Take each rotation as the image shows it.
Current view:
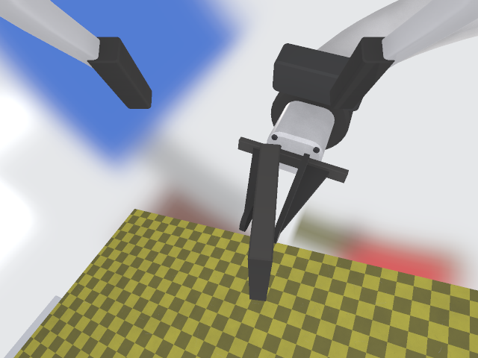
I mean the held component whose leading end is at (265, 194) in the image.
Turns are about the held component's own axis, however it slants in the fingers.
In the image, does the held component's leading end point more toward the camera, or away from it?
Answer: toward
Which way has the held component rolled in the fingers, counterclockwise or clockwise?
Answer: counterclockwise
